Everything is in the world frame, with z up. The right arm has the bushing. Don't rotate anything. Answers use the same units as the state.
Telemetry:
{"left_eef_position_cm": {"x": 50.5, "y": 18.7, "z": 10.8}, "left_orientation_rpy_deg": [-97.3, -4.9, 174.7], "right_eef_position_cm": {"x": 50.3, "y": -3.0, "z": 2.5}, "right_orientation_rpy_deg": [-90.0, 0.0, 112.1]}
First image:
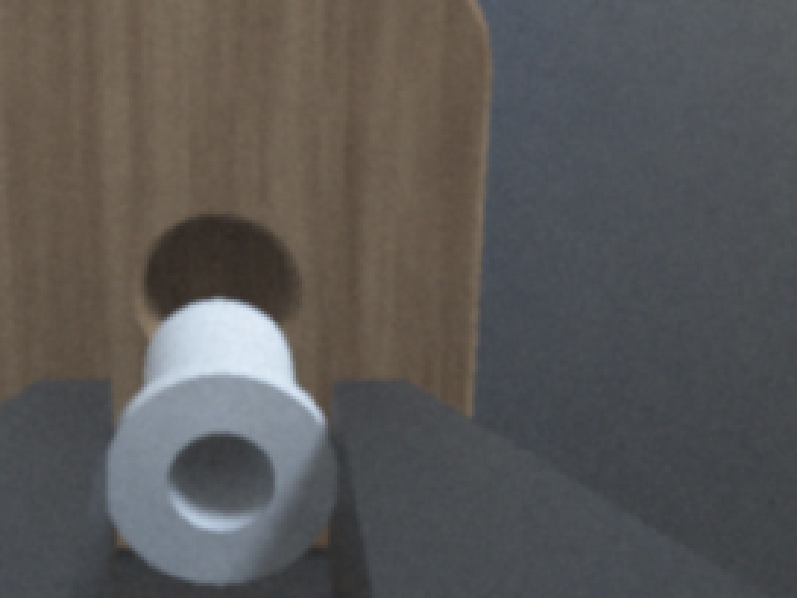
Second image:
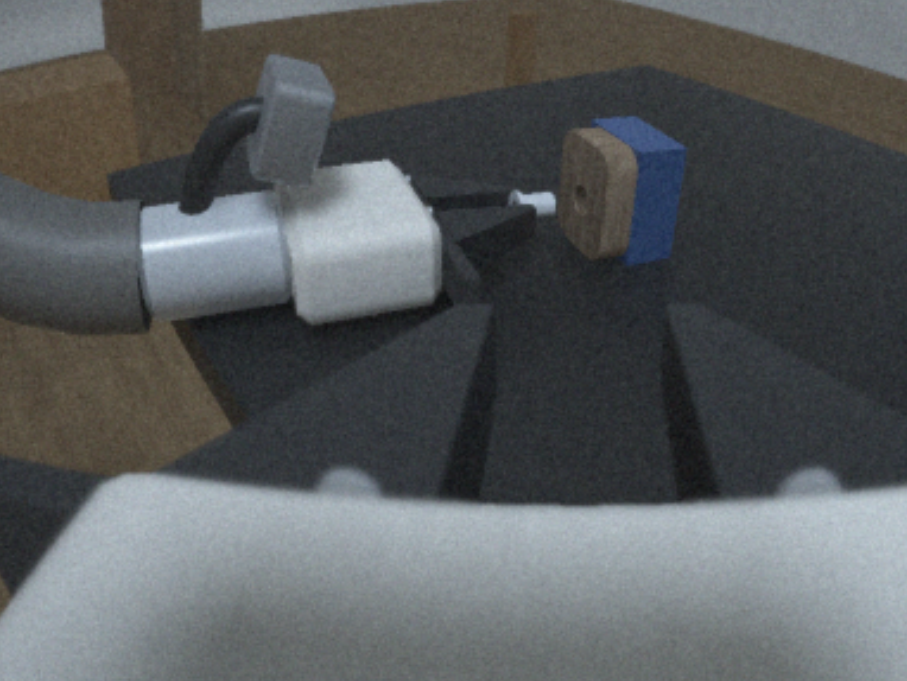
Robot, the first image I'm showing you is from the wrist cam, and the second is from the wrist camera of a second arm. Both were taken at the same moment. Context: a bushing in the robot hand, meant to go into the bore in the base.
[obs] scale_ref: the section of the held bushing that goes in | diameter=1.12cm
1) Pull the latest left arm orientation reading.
[-97.3, -4.9, 174.7]
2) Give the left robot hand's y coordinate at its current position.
18.7
